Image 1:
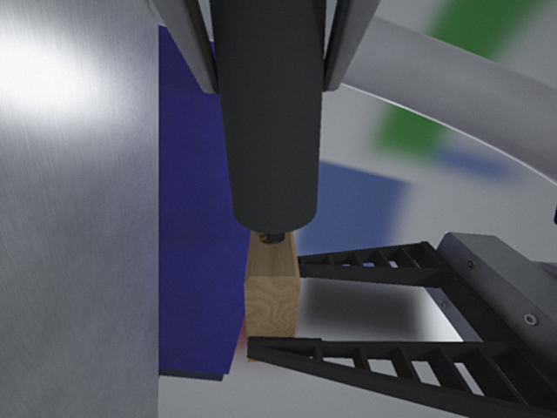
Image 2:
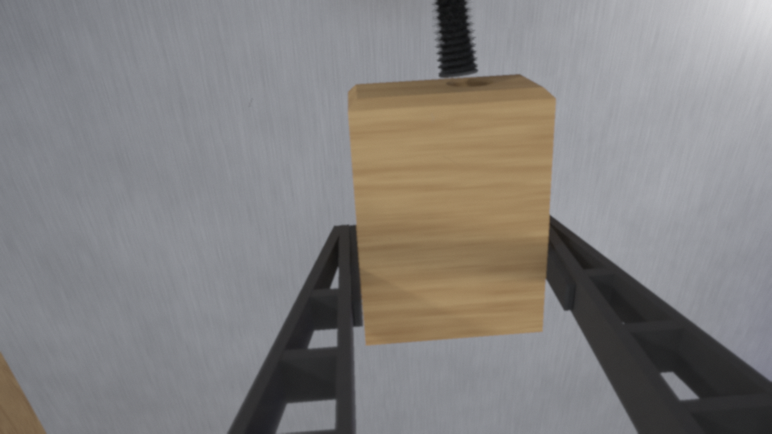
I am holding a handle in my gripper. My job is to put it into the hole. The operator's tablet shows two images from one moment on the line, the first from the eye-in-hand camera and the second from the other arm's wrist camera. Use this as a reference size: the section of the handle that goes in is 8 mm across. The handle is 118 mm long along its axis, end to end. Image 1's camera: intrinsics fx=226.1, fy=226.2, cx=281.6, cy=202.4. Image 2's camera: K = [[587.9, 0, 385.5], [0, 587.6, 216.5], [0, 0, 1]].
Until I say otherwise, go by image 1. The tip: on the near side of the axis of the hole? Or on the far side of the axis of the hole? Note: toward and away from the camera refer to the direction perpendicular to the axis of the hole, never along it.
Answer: Near side
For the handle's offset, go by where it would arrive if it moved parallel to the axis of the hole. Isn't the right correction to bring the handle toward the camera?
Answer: No
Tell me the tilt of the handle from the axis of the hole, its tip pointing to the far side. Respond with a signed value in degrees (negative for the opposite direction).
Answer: +5
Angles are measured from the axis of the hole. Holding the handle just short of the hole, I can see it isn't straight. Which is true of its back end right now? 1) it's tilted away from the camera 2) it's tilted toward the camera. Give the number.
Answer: 2
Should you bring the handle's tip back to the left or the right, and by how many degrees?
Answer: The left, 3°
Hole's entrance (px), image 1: (269, 237)
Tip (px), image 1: (276, 237)
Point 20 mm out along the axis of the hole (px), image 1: (270, 197)
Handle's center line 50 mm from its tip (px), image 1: (272, 114)
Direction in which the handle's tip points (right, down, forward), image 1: [0.01, 0.83, 0.56]
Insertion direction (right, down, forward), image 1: [-0.05, 0.88, 0.48]
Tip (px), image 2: (458, 74)
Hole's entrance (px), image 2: (469, 82)
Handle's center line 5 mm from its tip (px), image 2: (455, 47)
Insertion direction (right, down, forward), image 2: [0.05, 0.92, 0.38]
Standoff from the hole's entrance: 2.2 mm
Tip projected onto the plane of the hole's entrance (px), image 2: (458, 85)
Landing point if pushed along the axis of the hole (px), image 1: (275, 241)
